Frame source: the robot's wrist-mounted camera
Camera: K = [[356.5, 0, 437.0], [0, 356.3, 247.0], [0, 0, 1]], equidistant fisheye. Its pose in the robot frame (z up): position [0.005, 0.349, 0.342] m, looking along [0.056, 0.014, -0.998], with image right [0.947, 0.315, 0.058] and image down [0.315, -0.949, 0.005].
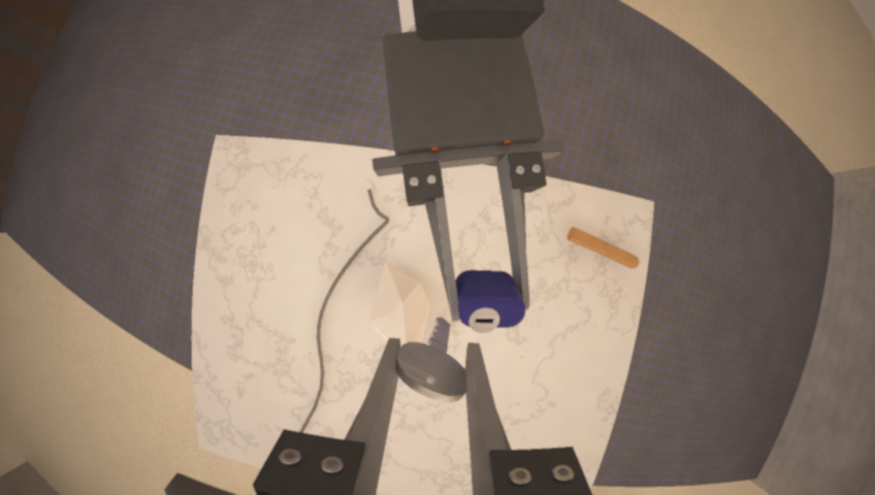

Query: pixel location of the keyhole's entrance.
[484, 320]
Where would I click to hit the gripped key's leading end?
[441, 319]
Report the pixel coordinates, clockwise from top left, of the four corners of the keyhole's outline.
[475, 318], [493, 318], [493, 323], [474, 322]
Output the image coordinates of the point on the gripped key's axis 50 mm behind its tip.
[429, 386]
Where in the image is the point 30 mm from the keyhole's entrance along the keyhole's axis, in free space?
[495, 364]
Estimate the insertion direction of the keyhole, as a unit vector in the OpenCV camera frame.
[-0.03, -0.38, 0.92]
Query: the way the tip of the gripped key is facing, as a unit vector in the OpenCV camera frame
[0.09, -0.22, 0.97]
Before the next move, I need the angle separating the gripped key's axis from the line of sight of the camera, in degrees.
25°
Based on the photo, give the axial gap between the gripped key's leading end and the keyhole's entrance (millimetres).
4 mm
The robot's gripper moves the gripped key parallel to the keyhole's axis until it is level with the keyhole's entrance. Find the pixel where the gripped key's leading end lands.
[441, 315]
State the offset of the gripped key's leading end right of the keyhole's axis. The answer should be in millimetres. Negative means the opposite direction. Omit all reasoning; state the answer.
-18
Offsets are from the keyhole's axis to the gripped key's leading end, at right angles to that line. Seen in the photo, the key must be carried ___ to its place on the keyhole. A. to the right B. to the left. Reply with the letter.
A
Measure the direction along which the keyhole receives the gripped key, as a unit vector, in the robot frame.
[-0.09, 0.36, -0.93]
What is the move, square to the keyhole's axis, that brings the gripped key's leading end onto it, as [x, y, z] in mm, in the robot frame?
[19.4, 3.0, -0.8]
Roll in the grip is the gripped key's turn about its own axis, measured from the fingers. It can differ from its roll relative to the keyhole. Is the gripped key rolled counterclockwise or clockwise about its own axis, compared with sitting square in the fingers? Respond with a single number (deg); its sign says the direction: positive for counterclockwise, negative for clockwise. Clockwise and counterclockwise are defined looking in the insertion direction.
-23
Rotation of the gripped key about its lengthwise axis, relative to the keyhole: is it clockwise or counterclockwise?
Clockwise
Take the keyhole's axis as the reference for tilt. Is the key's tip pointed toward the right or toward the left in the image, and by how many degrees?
Toward the right, 5°
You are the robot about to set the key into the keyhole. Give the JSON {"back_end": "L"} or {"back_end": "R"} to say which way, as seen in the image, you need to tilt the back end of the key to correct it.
{"back_end": "R"}
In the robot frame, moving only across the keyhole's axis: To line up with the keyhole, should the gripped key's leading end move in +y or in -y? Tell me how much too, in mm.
+y, 3 mm
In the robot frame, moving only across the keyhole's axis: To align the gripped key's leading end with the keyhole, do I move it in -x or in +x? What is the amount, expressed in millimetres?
+x, 19 mm
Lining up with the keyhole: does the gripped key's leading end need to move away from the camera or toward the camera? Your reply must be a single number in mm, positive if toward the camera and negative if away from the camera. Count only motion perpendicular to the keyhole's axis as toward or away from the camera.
-7
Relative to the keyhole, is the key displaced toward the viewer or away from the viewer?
Toward the viewer
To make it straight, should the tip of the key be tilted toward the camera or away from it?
The tip should be tilted 10° toward the camera.
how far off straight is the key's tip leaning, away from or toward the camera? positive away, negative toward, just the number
+10°
